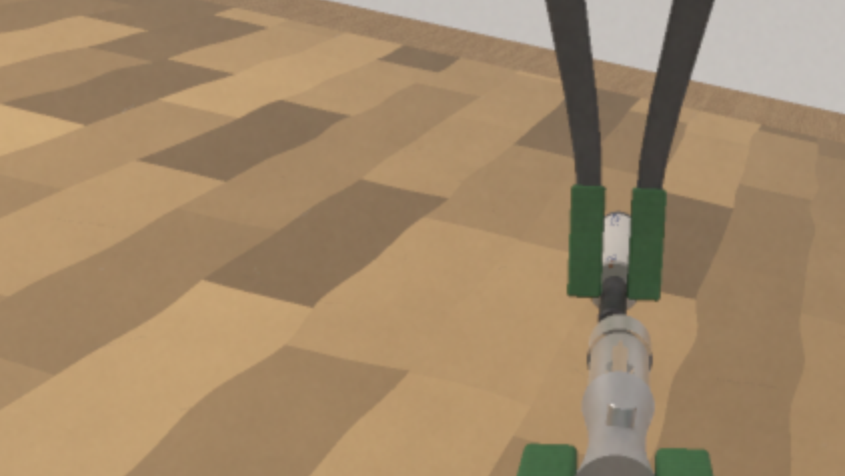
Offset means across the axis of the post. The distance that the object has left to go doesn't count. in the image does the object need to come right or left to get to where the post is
left
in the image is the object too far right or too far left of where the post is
too far right
